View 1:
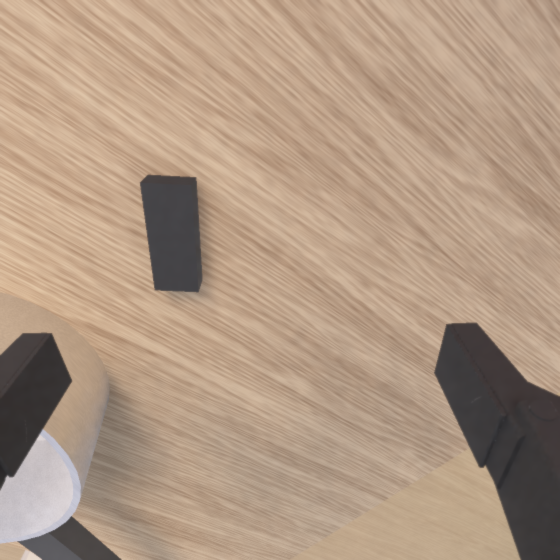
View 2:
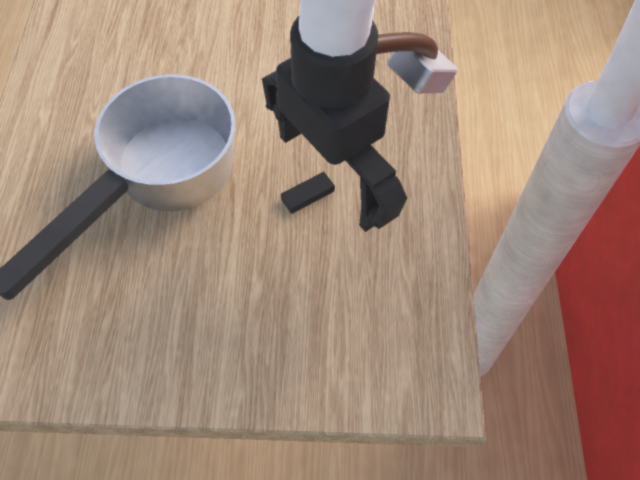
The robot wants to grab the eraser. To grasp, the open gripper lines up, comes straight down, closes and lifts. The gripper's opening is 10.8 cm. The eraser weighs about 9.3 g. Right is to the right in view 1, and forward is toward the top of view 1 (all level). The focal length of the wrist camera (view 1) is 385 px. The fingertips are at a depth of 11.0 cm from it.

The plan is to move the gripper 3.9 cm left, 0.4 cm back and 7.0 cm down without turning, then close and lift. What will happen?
It's held firmly, and lifts cleanly.
